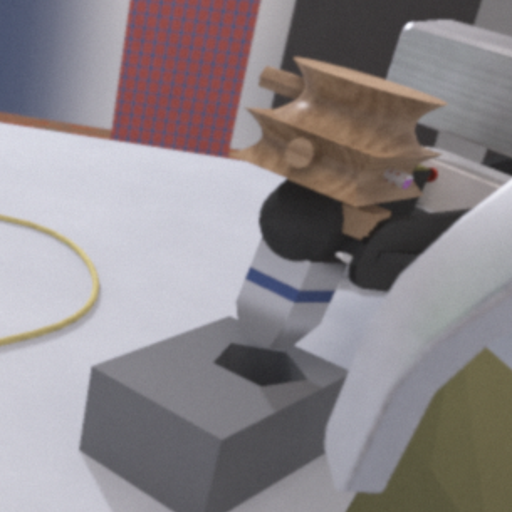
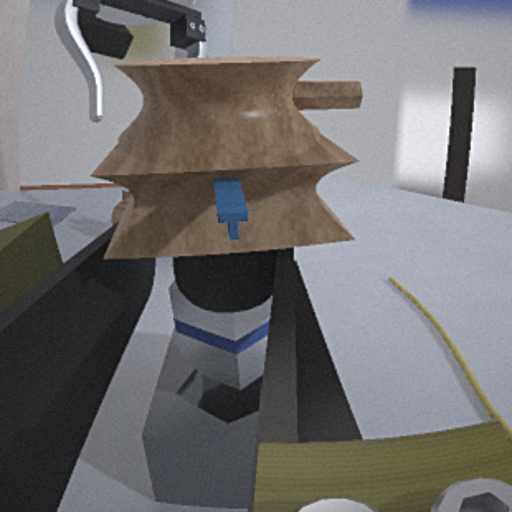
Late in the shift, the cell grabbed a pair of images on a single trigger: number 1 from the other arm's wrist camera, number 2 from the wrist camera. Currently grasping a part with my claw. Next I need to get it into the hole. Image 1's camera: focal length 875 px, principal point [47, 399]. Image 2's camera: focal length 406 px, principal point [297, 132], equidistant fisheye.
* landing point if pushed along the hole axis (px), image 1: [257, 361]
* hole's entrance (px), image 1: [259, 364]
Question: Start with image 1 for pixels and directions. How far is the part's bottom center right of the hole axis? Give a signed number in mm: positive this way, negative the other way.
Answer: -0.9
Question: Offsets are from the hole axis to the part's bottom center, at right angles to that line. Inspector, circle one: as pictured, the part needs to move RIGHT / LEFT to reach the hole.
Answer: Right
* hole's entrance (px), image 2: [229, 387]
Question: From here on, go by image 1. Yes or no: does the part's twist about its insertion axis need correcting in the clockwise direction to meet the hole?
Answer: Yes
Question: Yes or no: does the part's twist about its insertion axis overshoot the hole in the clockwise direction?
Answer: No
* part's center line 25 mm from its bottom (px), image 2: [228, 286]
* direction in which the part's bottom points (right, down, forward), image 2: [0.00, 0.98, 0.20]
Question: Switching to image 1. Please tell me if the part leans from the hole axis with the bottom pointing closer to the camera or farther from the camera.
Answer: closer
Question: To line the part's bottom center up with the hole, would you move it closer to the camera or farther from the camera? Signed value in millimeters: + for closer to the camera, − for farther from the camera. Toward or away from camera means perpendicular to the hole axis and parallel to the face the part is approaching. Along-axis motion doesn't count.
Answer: +1.8
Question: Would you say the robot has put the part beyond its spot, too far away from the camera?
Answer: Yes
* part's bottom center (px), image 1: [263, 336]
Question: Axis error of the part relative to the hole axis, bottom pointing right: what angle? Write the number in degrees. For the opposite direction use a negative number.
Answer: -8
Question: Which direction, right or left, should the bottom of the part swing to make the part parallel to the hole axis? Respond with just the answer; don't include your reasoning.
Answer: right
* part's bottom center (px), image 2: [236, 366]
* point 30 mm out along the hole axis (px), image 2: [230, 289]
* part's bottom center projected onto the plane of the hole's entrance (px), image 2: [236, 390]
